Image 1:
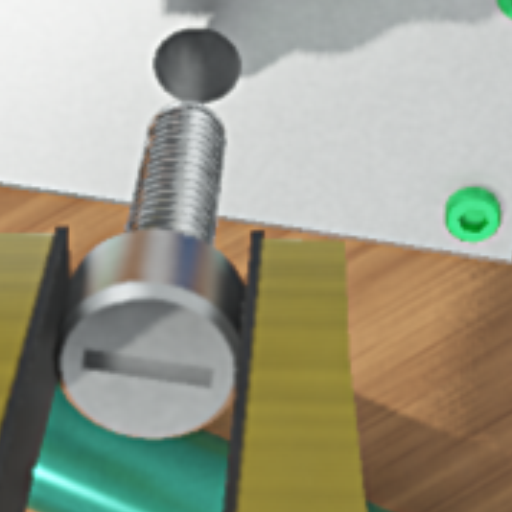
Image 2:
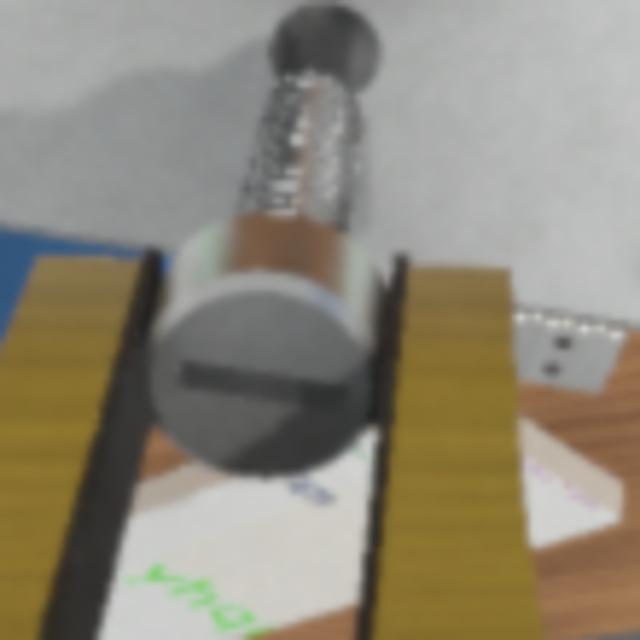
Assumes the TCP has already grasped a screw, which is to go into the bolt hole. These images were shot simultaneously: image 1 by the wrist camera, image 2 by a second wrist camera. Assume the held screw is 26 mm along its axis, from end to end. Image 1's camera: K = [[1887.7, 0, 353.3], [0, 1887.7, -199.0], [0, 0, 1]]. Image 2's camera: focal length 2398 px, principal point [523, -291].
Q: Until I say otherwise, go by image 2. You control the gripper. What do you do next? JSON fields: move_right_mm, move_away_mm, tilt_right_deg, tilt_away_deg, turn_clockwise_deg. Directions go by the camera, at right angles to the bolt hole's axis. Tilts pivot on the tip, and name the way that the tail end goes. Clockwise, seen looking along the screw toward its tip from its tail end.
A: {"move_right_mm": 0.1, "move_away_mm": 0.4, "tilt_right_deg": 0, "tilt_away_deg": 0, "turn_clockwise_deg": 0}
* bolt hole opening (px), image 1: [197, 66]
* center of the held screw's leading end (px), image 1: [186, 134]
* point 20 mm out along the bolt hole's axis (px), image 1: [171, 219]
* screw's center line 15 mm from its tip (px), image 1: [165, 259]
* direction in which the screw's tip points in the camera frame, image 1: [0.01, -0.38, 0.93]
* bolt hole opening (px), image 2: [325, 53]
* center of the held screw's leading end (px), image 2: [311, 118]
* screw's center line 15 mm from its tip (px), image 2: [284, 261]
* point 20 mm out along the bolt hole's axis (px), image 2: [292, 226]
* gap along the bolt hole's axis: 9.0 mm
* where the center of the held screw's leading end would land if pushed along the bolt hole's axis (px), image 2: [324, 47]
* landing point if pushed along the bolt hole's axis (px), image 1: [197, 70]
